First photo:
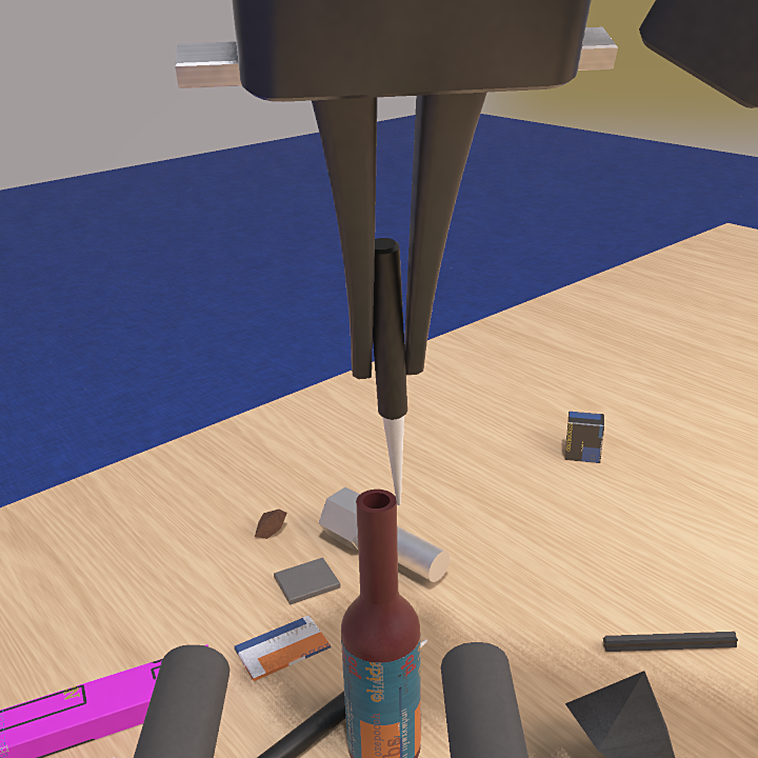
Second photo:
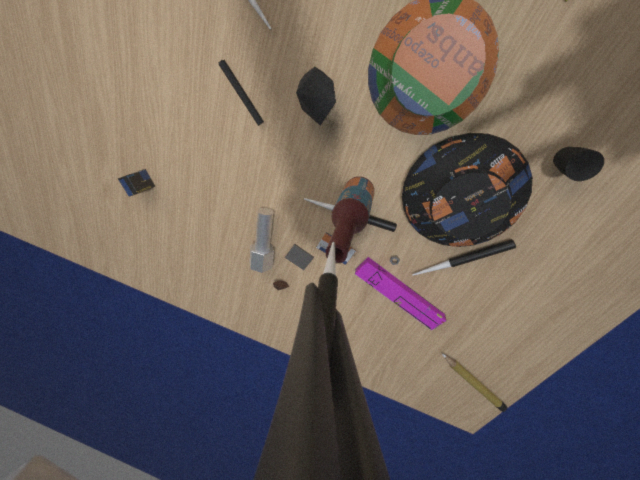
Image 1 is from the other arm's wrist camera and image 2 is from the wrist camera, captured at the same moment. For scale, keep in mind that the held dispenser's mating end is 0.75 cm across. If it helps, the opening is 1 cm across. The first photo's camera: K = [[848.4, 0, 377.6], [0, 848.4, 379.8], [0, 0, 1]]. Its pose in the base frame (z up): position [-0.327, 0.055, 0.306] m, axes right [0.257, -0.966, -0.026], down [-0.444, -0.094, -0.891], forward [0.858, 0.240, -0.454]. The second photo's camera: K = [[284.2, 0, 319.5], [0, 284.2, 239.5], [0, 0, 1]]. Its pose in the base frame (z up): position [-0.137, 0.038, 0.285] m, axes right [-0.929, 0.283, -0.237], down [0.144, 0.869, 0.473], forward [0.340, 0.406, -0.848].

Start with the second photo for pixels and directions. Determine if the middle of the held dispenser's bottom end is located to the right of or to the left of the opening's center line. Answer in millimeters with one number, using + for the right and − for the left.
-4.2
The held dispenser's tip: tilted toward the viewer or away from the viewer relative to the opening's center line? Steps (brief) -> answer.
Tip at [333, 243]
50 mm back along its center line: [327, 289]
If it were straight, that would be at [313, 291]
The difference has a component of 6.3 px toward the viewer
At about 1.54 px/mm, that's 6.3 / 1.54 = 4.1 mm
Its tail end leans asin(4.1 / 50) = 5° that way, so its tip points away from the viewer
So: Away
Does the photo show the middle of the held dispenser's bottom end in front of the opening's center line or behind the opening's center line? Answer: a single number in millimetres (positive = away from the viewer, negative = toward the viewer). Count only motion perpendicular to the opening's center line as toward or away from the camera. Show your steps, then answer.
The second photo: tip at [333, 243], opening at [336, 254]
The first photo: tip at [398, 504], opening at [376, 500]
Let g be the gap along the axis, d the offset away from the second photo's camera, and s the offset to the right in the second photo
s ≈ -4.2 mm
In the second photo it looks -6.2 mm out along the axis: 0.55 g + 0.84 d + 0.02 s = -6.2
In the first photo it looks -1.5 mm out along the axis: 0.82 g + 0.44 d - 0.37 s = -1.5
Solving: g = 0.3 mm, d = -7.5 mm
So: -7.5
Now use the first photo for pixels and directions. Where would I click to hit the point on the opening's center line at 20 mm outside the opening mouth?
[374, 453]
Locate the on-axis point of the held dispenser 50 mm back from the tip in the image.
[391, 391]
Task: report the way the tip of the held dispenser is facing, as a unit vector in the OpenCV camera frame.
[0.06, 0.82, 0.57]
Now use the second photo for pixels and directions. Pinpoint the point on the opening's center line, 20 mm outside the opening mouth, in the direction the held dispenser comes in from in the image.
[329, 271]
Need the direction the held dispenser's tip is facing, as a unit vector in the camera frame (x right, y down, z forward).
[0.10, -0.45, 0.89]
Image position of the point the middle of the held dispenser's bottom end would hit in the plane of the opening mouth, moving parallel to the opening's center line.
[333, 242]
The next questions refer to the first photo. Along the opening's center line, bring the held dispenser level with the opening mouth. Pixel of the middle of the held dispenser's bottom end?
[398, 504]
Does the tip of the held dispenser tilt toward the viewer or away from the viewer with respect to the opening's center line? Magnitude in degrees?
Away, 8 deg
